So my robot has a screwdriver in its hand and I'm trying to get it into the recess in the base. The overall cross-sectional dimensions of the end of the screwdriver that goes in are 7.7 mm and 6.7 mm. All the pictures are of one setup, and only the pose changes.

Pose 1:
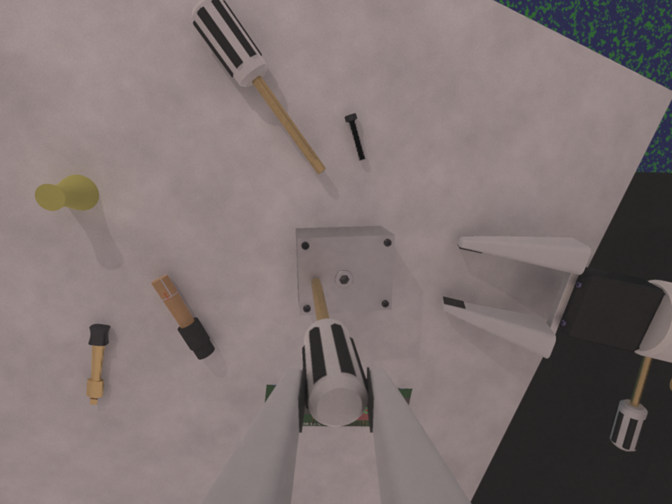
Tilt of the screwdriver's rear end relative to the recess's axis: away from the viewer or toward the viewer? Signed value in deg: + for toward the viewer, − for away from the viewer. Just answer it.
-1
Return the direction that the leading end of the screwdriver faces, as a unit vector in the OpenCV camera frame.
[-0.12, -0.28, 0.95]

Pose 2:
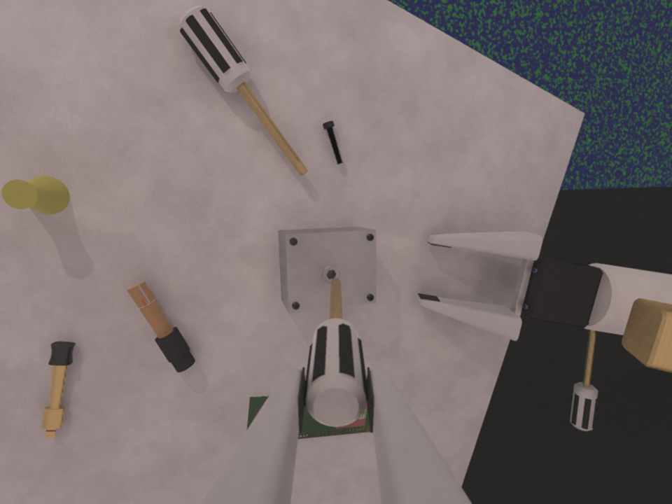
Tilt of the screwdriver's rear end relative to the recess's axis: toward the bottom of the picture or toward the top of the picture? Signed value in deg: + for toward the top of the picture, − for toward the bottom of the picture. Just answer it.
-8
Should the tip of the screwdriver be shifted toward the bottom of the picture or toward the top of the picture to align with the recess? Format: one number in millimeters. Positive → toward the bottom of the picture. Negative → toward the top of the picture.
-3.3
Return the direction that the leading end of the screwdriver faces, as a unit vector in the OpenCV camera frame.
[0.00, -0.28, 0.96]

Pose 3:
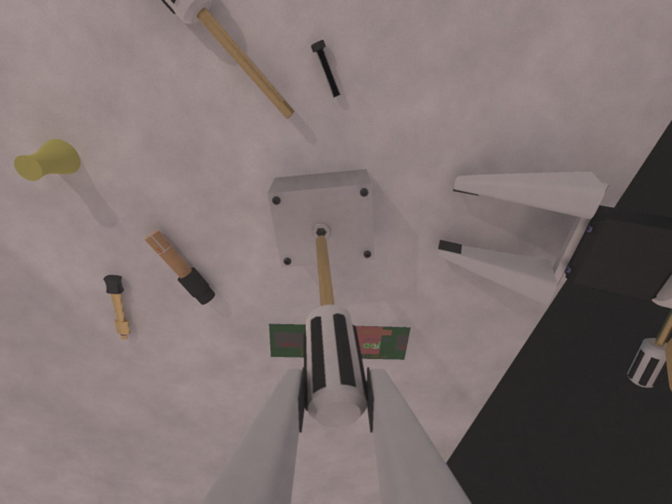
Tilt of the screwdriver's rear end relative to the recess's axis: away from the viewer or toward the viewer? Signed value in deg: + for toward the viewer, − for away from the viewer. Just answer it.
-5
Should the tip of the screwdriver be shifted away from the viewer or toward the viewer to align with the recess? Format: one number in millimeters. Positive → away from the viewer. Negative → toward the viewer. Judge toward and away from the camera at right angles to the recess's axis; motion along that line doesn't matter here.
-0.1
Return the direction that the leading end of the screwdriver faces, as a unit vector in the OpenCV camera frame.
[-0.09, -0.55, 0.83]

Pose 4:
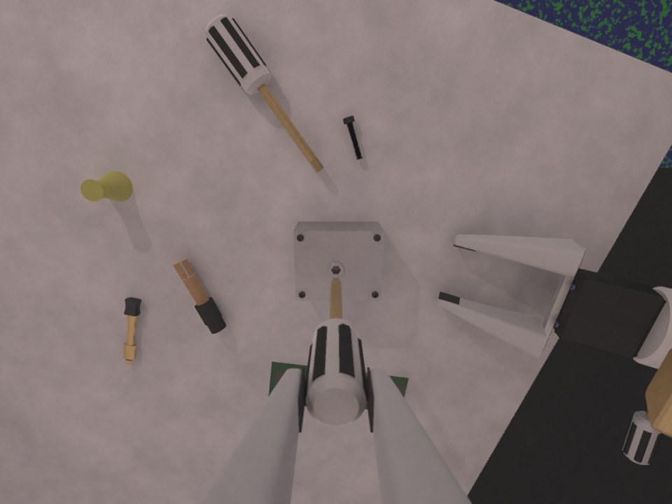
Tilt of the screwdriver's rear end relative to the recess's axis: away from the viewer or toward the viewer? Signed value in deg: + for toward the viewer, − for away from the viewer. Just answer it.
0
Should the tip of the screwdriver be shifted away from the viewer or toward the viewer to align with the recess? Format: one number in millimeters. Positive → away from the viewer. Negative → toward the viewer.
0.0
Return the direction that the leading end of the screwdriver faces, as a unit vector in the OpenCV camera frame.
[0.00, -0.28, 0.96]

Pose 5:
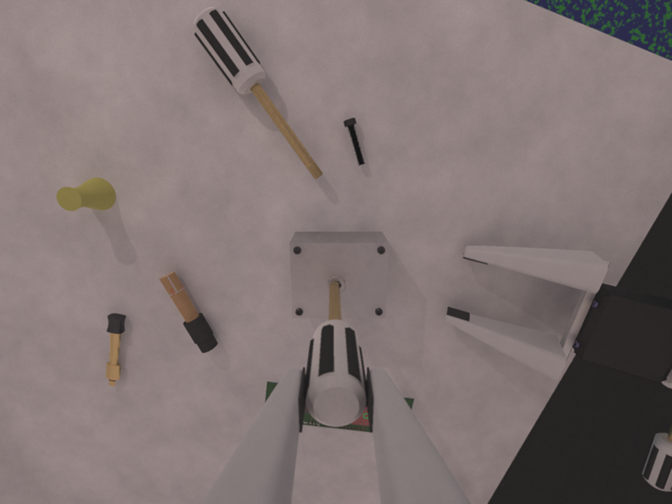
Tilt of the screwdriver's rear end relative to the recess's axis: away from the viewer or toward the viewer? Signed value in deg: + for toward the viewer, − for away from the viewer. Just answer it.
+1
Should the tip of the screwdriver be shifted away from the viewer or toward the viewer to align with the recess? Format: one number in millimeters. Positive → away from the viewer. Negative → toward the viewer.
+0.3
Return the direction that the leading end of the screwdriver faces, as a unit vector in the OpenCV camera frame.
[-0.01, -0.26, 0.97]

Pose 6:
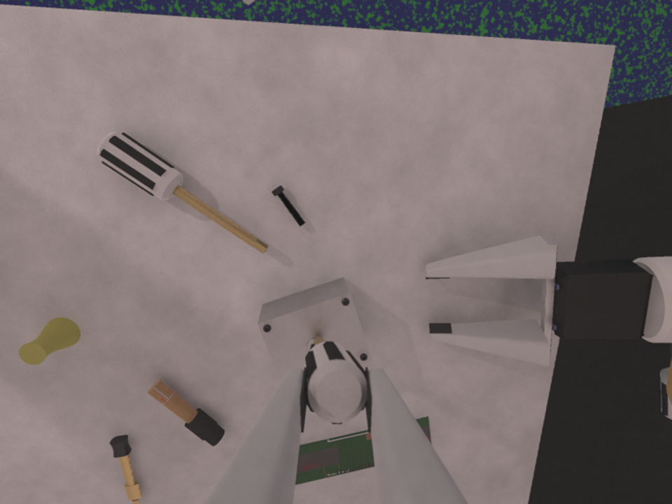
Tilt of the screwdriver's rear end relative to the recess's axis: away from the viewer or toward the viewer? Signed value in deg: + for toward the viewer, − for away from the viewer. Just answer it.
+19
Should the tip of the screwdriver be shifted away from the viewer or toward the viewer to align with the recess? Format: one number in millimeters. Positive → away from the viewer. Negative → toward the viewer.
+6.1
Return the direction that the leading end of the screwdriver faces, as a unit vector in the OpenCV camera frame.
[-0.11, 0.10, 0.99]
